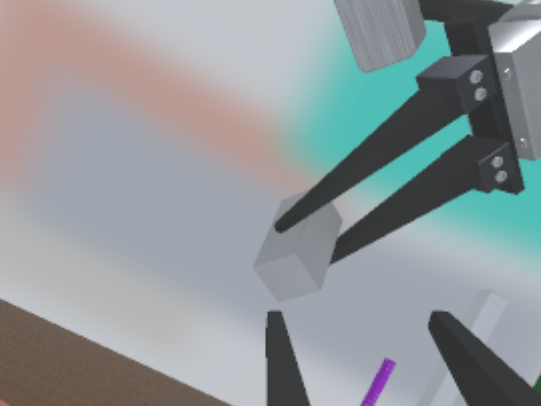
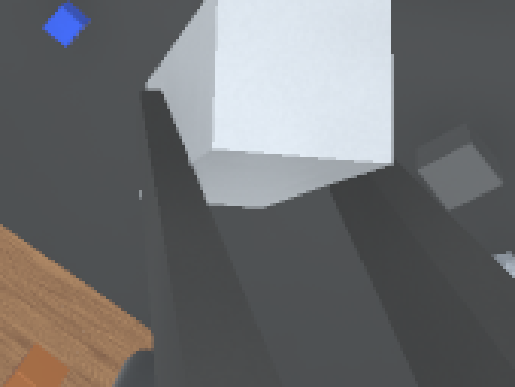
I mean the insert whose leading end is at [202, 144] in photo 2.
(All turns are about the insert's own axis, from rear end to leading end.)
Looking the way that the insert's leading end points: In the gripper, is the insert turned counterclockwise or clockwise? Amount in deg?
Clockwise, 5.0°

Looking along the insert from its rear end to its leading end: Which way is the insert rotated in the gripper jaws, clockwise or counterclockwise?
Clockwise

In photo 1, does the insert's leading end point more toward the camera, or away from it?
Toward

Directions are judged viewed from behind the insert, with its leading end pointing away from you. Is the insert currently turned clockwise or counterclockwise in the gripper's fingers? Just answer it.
Clockwise
